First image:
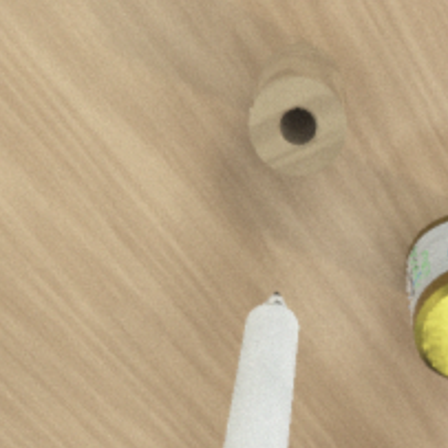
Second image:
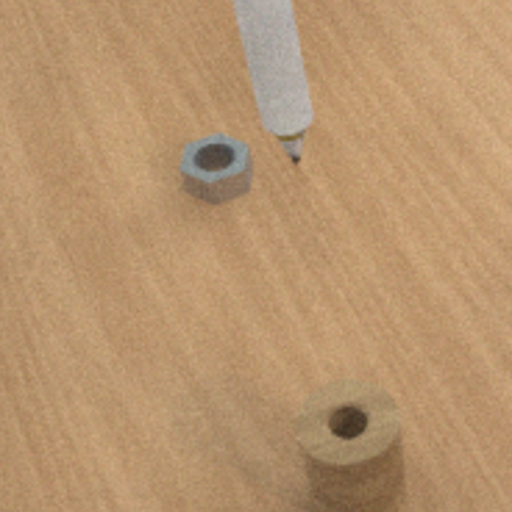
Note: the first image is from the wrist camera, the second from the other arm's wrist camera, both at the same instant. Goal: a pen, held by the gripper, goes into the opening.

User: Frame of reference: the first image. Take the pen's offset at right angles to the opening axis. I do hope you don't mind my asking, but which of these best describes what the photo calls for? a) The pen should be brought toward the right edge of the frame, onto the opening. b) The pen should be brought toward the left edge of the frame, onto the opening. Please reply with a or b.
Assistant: a
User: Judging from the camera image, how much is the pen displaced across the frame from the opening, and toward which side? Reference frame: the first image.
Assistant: 1 mm toward the left
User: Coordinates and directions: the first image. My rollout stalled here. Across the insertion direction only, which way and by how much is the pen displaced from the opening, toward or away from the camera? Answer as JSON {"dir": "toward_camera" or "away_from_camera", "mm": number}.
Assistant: {"dir": "away_from_camera", "mm": 1}
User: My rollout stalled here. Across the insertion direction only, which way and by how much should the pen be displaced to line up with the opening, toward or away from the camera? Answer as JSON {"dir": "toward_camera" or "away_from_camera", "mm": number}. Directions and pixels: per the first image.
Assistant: {"dir": "toward_camera", "mm": 1}
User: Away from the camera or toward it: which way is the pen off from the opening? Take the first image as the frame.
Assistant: away
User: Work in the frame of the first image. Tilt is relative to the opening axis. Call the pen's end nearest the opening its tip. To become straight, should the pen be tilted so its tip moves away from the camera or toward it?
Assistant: It should be tilted so its tip moves away from the camera.
